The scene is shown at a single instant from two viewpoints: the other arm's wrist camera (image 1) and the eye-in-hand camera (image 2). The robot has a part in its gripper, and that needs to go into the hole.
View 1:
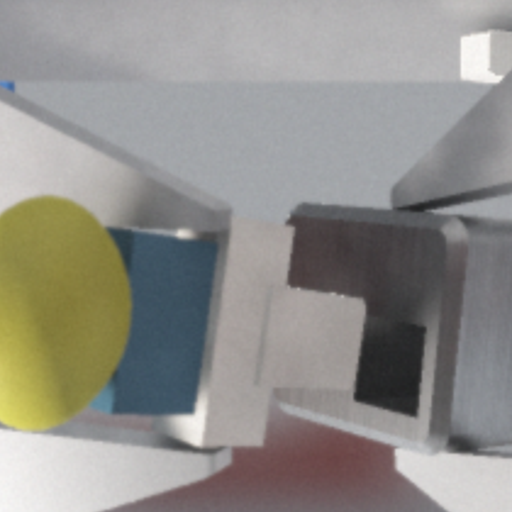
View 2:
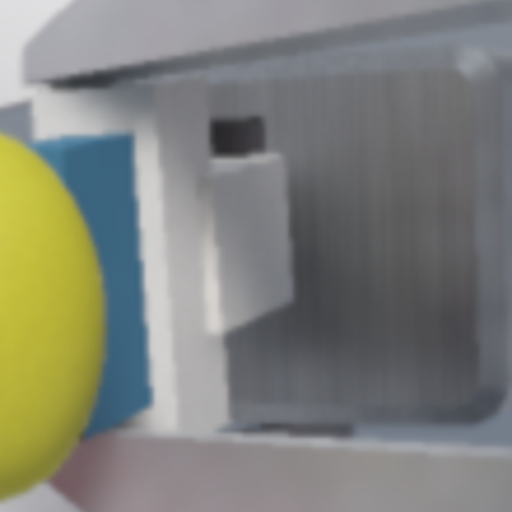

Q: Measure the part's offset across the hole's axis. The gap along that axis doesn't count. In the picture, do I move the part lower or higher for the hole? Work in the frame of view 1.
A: Move it lower in the picture.
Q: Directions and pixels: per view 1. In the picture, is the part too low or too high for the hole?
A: It's too high in the picture.
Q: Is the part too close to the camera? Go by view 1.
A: No.
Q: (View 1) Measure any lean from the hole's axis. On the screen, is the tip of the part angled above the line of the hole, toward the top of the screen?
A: No
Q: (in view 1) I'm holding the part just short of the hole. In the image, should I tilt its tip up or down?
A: Up
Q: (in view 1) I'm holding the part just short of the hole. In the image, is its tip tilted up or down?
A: Down
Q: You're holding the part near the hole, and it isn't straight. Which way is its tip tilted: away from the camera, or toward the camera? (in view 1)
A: away
